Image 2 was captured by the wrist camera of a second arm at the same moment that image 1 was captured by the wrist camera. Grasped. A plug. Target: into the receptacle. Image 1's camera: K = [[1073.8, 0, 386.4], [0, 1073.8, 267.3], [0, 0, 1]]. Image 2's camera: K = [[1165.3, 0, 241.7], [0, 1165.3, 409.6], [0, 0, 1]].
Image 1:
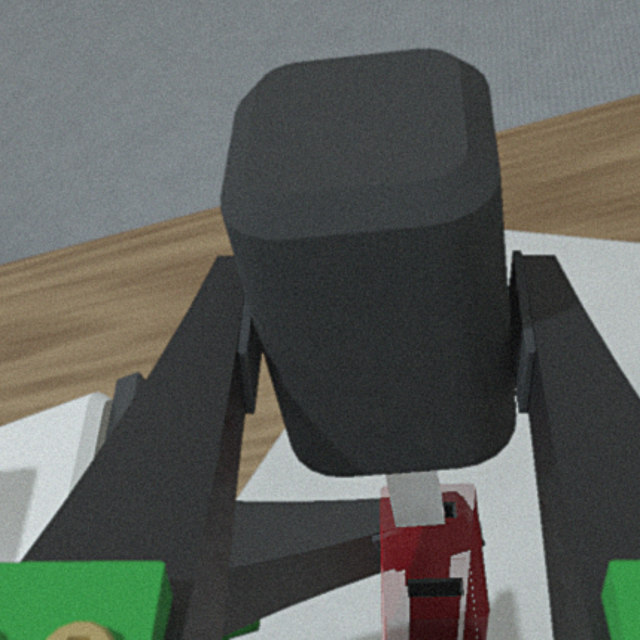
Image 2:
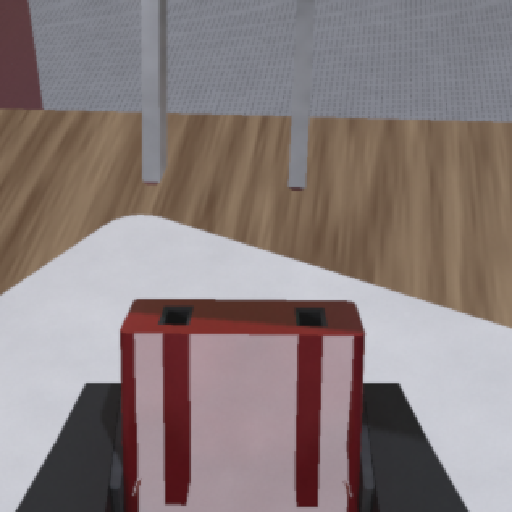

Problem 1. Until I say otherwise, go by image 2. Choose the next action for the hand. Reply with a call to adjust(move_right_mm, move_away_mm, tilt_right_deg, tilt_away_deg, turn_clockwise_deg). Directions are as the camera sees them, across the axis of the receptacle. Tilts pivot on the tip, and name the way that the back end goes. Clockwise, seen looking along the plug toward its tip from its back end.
adjust(1.7, 2.0, -1, 7, -2)
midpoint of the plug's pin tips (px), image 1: (419, 481)
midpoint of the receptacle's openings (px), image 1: (432, 547)
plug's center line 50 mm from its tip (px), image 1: (368, 190)
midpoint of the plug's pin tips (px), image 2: (226, 180)
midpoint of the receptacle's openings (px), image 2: (243, 316)
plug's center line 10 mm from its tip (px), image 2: (228, 64)
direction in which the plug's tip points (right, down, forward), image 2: [-0.03, 0.90, 0.43]
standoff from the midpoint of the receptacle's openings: 12.9 mm
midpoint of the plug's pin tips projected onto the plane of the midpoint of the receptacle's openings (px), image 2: (225, 320)
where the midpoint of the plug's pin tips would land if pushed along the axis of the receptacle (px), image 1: (417, 538)
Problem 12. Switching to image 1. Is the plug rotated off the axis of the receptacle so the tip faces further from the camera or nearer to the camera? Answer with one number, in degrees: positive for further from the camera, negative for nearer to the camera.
2
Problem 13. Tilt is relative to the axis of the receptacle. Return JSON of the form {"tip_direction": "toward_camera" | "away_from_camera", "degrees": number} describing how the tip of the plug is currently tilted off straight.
{"tip_direction": "away_from_camera", "degrees": 2}
